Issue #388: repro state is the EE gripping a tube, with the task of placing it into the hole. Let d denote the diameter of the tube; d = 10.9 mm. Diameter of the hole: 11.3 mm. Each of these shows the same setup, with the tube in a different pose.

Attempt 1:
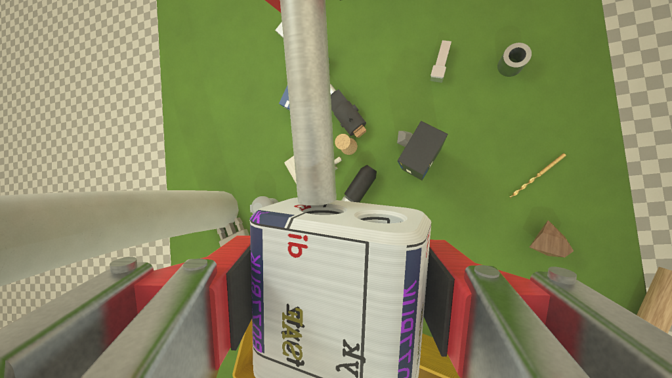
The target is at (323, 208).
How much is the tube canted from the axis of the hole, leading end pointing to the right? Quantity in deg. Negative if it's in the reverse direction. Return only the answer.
5

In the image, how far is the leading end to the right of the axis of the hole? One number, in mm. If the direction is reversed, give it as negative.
-1.6

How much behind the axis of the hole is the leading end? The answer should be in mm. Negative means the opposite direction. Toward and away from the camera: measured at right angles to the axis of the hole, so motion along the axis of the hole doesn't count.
4.6

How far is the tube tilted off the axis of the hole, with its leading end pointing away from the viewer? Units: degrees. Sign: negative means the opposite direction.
4
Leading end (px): (317, 199)
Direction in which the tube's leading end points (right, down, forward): [0.05, 0.97, 0.24]
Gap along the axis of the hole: 1.5 mm

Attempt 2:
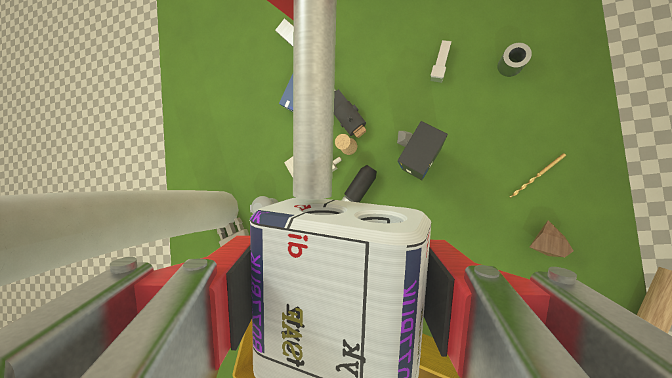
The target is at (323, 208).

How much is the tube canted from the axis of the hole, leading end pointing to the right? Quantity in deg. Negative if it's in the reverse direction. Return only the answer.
0

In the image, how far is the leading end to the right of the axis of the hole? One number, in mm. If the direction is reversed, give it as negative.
-3.0

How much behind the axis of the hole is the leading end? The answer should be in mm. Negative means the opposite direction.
4.8

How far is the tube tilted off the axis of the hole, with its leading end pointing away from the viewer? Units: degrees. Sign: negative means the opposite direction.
0
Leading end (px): (312, 195)
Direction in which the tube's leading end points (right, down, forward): [-0.03, 0.99, 0.16]
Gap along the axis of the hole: 2.7 mm

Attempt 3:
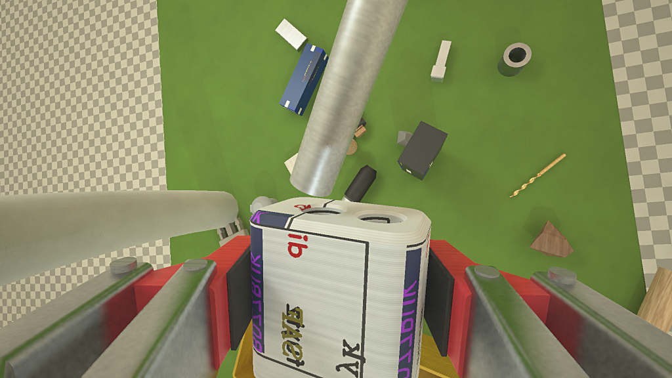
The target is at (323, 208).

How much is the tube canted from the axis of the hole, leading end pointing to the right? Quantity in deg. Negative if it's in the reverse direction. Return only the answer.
-18

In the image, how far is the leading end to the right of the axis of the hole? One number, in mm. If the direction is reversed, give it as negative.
-3.3

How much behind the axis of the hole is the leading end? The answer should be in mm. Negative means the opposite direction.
-3.8

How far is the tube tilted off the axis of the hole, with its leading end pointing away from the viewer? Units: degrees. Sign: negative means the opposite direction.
17
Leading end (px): (310, 185)
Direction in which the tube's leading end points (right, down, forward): [-0.34, 0.85, 0.40]
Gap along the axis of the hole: 7.0 mm

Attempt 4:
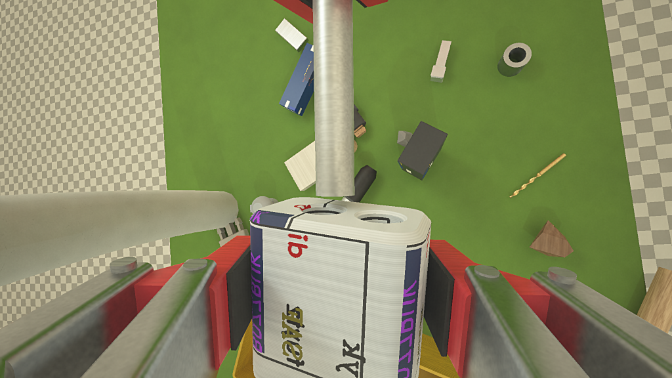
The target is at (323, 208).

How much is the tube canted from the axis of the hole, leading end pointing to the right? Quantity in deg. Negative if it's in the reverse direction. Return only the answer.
2

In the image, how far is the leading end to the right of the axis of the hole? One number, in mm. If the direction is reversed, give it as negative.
3.2

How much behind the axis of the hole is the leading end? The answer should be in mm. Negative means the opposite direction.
4.2

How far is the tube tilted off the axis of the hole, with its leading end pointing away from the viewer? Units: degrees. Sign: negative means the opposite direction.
-7
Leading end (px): (335, 195)
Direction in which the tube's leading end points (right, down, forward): [0.01, 1.00, 0.05]
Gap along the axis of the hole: 3.0 mm

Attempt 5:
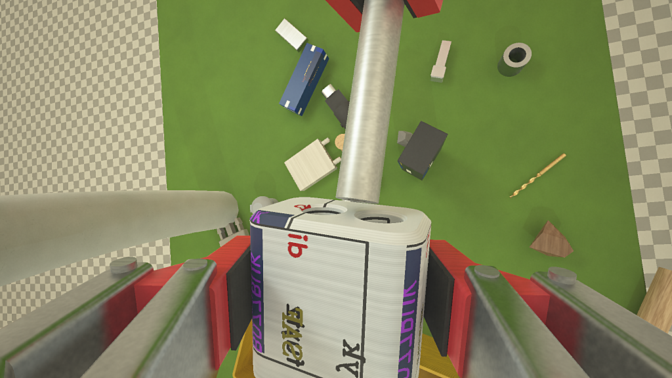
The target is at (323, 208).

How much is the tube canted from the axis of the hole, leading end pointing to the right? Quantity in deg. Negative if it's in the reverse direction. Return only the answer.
-7

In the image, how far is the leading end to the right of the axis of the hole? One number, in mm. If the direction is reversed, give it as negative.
8.7

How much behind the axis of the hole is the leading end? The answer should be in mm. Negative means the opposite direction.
-4.1

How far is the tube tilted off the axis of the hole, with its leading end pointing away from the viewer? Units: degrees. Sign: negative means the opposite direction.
-15
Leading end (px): (356, 200)
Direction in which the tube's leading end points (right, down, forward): [-0.14, 0.98, -0.10]
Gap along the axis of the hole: 3.4 mm

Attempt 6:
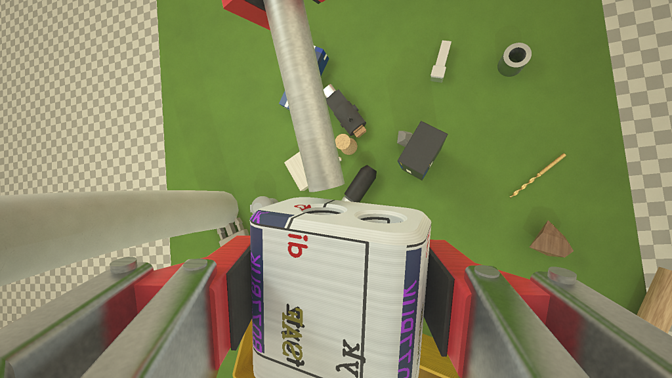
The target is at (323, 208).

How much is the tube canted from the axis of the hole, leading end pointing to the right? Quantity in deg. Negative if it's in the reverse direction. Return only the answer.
14

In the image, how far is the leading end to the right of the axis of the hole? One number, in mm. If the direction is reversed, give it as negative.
1.0

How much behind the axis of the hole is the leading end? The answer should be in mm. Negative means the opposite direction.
9.5

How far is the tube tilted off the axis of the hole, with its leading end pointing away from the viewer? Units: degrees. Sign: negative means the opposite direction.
-3
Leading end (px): (327, 187)
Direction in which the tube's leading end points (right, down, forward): [0.22, 0.97, 0.11]
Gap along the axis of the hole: 4.3 mm

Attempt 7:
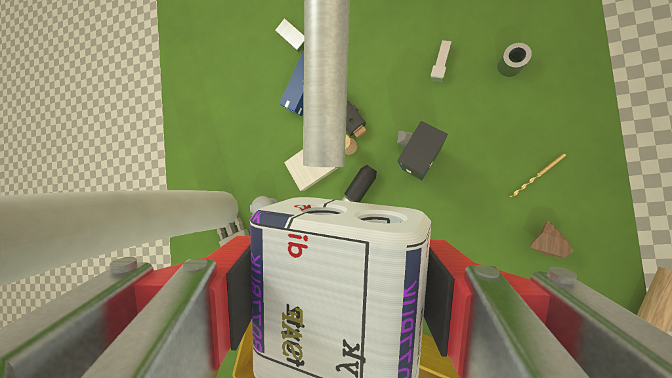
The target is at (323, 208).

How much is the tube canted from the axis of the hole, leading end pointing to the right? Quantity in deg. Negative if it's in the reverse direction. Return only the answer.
0

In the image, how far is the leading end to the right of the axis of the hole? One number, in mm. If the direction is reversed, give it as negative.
0.0

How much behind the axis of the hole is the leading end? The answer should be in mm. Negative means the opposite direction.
0.0

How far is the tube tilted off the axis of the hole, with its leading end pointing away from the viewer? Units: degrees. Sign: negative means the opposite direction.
0
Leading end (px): (323, 165)
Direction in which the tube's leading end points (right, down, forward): [-0.03, 0.99, 0.16]
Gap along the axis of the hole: 11.6 mm

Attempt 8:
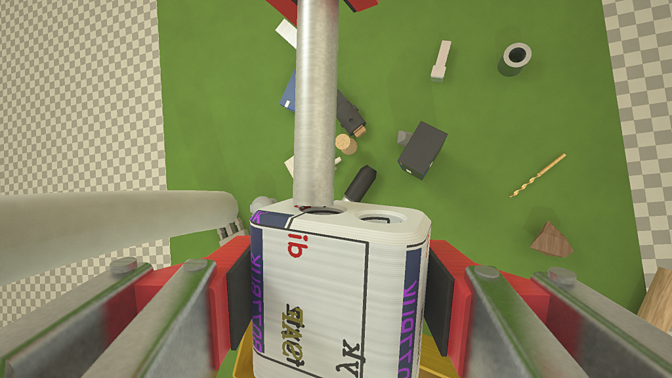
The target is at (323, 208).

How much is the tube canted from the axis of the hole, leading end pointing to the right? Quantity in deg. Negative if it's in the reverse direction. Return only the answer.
-1

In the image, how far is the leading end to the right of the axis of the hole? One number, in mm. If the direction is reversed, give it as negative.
-2.6

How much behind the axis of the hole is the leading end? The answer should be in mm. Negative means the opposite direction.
-0.1

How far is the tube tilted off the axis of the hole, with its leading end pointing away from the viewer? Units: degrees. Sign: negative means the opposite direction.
-7
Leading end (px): (313, 204)
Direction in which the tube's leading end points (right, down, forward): [-0.03, 1.00, 0.03]
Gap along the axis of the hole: 1.2 mm
